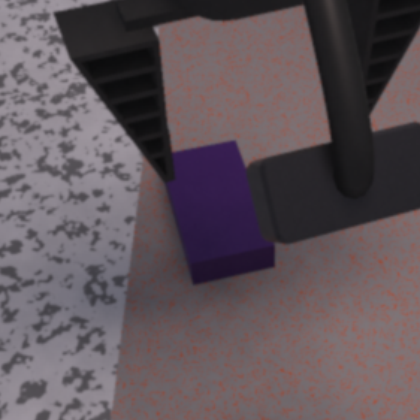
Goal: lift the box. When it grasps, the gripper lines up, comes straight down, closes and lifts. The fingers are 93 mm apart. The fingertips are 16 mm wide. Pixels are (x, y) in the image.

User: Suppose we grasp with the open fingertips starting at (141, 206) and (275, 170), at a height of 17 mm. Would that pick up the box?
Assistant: Yes.
